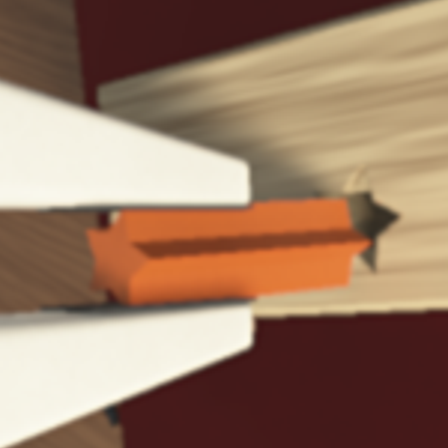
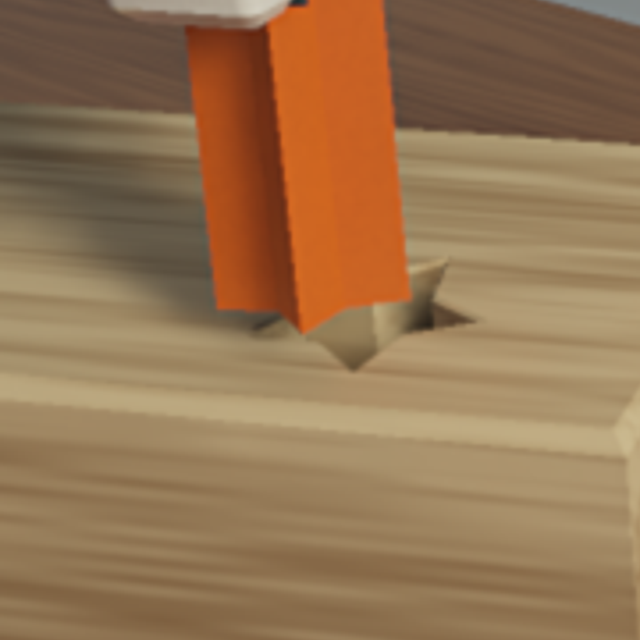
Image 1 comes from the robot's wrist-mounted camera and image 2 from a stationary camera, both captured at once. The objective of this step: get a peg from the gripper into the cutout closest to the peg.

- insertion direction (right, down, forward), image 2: [0.03, 0.95, 0.31]
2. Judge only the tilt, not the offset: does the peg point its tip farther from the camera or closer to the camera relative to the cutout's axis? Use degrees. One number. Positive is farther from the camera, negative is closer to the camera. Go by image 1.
-0.9
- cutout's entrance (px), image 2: [364, 310]
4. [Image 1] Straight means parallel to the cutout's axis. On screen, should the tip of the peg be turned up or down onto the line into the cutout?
up
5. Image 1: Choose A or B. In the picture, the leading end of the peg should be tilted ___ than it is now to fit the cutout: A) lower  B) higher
B
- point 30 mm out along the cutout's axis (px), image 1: [224, 234]
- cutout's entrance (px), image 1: [354, 220]
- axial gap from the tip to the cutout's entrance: 3 mm
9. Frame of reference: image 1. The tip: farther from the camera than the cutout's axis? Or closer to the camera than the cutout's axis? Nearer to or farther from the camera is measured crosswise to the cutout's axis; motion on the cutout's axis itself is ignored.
farther
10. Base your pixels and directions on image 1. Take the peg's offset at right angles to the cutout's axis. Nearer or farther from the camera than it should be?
farther
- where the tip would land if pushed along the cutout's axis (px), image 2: [323, 328]
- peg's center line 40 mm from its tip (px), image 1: [147, 257]
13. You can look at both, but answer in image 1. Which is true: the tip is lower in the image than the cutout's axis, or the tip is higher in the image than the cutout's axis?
lower
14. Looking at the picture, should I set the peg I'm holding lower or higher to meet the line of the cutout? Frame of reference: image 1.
higher
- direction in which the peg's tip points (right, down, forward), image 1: [0.73, -0.05, 0.68]
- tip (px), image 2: [319, 290]
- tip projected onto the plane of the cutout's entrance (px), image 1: [347, 241]
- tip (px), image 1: [336, 242]
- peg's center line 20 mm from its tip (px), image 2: [291, 28]
